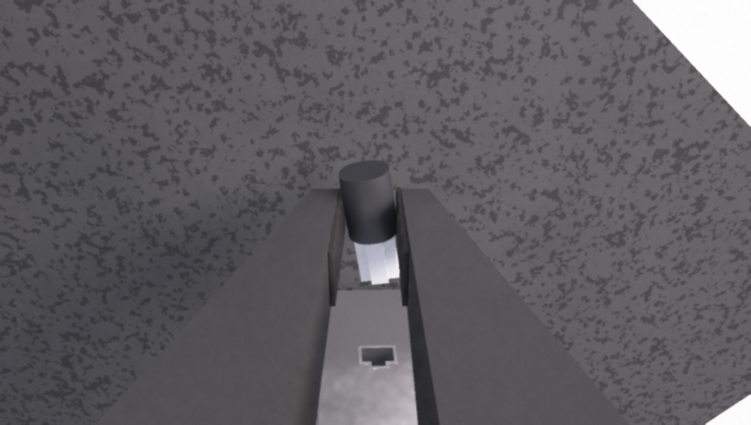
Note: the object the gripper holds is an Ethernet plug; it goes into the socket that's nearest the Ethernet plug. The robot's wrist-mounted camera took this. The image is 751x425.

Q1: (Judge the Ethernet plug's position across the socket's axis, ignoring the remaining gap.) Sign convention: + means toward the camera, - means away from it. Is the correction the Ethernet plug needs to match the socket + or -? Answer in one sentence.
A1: The correction is -.
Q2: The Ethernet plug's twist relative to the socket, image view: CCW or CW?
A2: CW
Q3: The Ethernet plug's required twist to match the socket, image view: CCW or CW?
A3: CCW
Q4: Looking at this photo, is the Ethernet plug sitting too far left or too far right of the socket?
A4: It's sitting too far left.
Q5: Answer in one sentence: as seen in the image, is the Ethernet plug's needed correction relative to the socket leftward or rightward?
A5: Its needed correction is rightward.
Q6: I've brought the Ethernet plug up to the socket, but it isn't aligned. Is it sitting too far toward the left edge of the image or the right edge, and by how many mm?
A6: The left edge, 0.7 mm
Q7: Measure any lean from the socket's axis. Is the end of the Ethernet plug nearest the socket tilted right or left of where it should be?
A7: right
